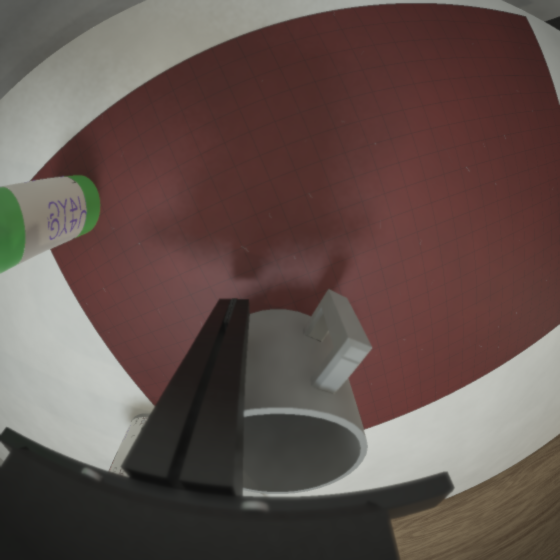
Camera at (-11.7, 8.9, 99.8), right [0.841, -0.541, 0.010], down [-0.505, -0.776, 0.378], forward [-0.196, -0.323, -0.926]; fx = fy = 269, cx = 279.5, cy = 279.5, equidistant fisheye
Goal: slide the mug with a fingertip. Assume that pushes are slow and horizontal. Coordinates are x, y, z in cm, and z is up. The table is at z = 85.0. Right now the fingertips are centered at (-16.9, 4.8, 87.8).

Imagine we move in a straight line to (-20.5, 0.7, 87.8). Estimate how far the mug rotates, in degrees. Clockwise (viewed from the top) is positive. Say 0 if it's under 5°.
-32

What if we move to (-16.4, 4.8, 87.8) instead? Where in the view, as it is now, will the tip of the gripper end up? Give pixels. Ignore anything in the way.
(243, 300)

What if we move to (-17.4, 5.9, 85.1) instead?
(224, 275)
